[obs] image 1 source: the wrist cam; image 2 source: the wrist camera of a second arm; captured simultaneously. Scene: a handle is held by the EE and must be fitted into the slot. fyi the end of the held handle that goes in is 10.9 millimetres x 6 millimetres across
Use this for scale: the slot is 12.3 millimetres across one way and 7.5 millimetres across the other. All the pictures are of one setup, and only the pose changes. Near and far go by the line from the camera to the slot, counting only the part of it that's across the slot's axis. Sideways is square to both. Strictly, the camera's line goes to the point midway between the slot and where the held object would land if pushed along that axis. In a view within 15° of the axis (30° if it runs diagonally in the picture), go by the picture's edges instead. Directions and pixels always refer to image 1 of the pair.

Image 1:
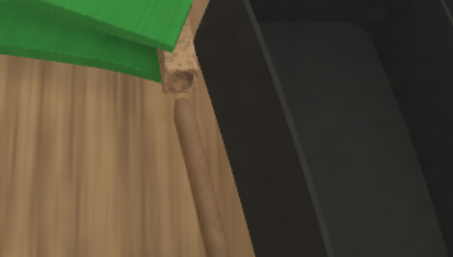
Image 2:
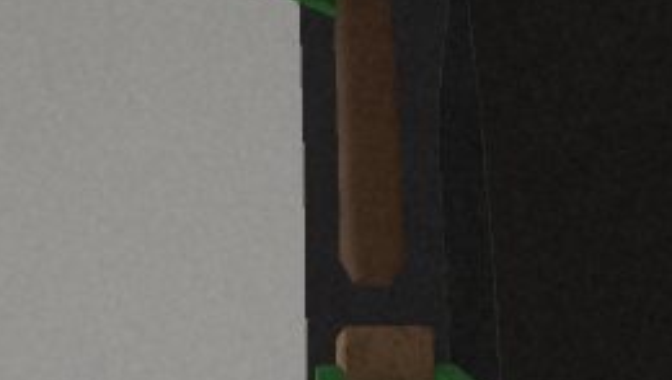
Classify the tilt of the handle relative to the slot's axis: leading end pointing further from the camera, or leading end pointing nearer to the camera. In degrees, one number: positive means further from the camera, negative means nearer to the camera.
-4
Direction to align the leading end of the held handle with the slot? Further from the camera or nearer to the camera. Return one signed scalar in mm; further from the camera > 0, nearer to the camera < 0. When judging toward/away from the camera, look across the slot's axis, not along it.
1.7
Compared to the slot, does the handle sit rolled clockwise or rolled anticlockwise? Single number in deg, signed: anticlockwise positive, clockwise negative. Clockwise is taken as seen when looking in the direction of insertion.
3
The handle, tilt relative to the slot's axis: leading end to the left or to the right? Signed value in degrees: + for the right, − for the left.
-5
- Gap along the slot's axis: 8.3 mm

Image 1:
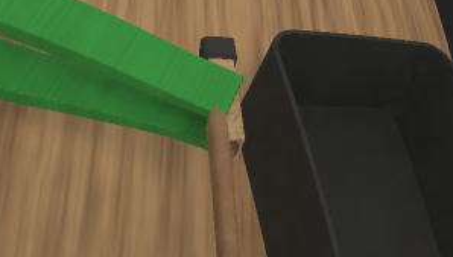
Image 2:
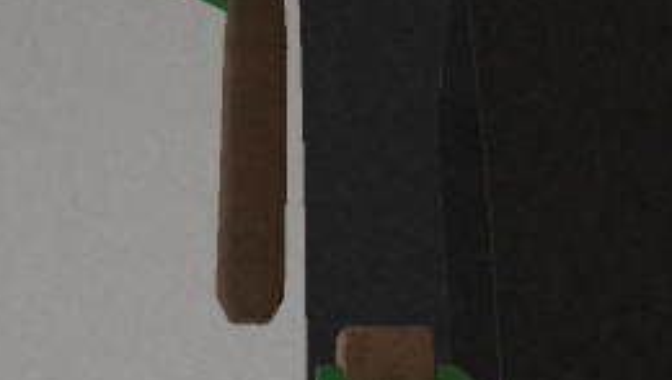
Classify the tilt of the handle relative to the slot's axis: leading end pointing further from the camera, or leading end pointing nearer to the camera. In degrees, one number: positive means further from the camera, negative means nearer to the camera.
-3
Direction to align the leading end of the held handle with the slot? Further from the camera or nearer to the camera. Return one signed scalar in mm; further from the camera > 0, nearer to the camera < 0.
23.4
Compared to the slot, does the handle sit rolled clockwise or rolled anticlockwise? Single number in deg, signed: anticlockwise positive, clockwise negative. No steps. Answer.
0
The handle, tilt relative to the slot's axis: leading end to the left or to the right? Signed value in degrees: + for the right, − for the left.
0
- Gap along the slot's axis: 0.3 mm

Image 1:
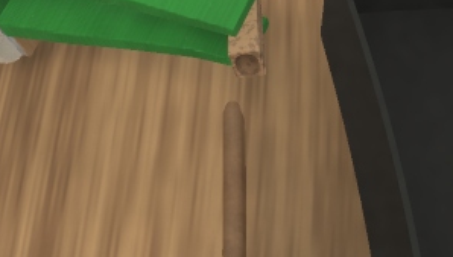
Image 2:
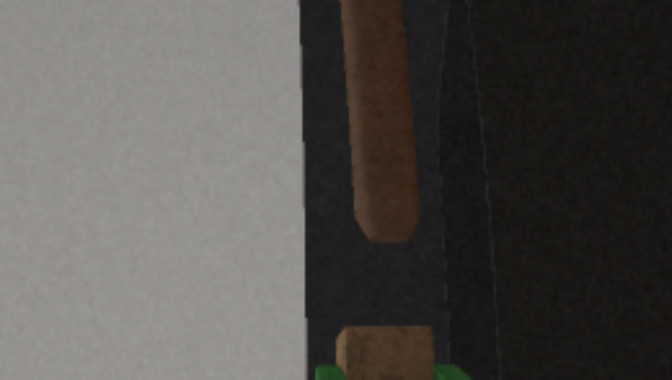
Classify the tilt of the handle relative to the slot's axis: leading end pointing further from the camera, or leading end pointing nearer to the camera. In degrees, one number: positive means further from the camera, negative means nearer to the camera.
0
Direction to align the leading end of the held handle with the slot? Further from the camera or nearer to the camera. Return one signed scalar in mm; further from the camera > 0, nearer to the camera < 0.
-1.7
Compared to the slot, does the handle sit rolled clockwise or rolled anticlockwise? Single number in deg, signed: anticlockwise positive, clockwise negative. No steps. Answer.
0
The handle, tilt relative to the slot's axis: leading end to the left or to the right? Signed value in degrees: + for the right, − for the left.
0
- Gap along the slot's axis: 14.5 mm

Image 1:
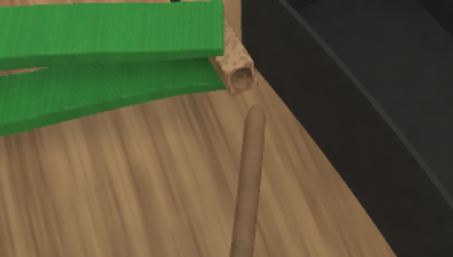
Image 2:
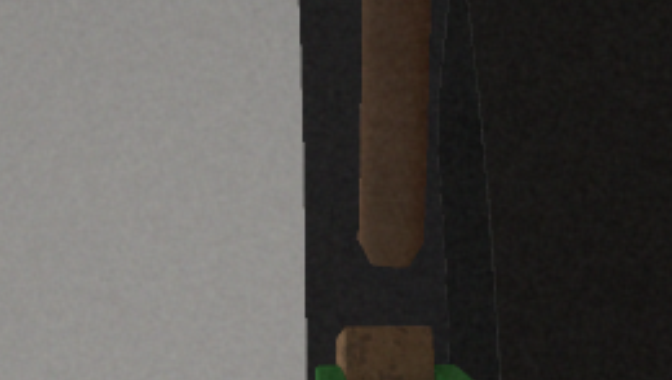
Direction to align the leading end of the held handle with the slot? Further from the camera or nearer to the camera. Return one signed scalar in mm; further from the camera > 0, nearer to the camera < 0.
-1.4
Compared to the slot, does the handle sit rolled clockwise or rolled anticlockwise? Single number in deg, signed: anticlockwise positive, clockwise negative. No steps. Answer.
-17
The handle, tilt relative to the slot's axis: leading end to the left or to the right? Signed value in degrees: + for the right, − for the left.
30
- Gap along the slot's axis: 11.5 mm

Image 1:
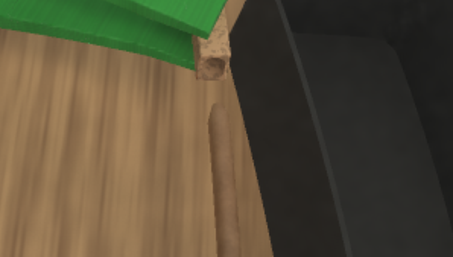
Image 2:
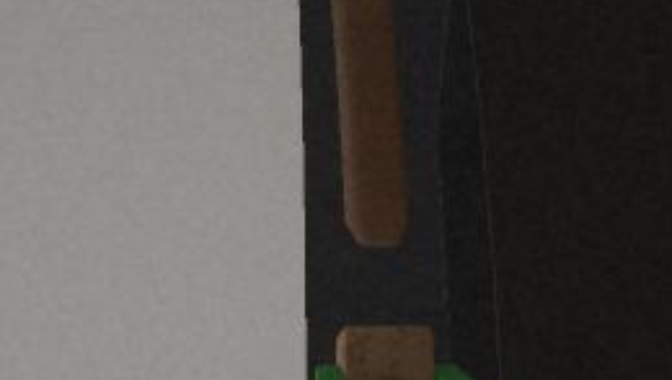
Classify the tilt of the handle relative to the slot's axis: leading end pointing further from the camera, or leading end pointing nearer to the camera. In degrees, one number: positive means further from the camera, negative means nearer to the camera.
0
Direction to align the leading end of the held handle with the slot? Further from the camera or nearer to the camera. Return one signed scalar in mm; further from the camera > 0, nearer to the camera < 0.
0.0
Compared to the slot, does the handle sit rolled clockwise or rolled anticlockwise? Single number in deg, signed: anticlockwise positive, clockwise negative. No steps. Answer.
0
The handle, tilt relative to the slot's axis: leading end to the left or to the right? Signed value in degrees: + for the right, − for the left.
0
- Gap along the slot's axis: 15.3 mm
